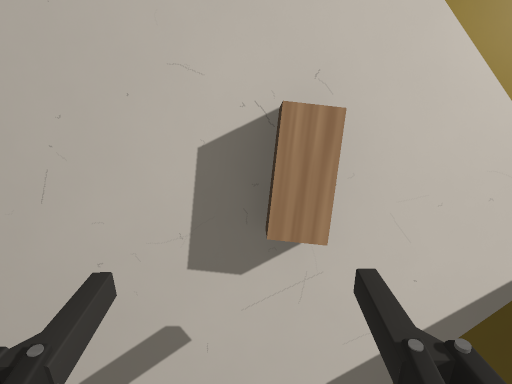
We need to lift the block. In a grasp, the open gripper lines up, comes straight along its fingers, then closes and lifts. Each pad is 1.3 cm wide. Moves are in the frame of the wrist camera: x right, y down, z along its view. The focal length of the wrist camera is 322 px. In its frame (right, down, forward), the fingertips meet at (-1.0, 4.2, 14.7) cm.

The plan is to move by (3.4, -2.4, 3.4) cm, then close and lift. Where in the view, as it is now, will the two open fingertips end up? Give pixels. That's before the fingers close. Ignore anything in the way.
(200, 223) and (395, 221)

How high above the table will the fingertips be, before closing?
1.3 cm

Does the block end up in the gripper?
Yes

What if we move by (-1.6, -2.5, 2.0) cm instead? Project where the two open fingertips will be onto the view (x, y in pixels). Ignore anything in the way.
(101, 225) and (312, 222)

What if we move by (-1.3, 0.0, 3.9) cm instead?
(121, 265) and (311, 262)

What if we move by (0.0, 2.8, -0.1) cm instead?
(113, 346) and (355, 343)

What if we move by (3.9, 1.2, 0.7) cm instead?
(202, 304) and (431, 301)

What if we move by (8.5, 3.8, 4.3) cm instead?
(290, 326) and (476, 324)

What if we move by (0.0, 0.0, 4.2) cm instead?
(146, 263) and (332, 261)
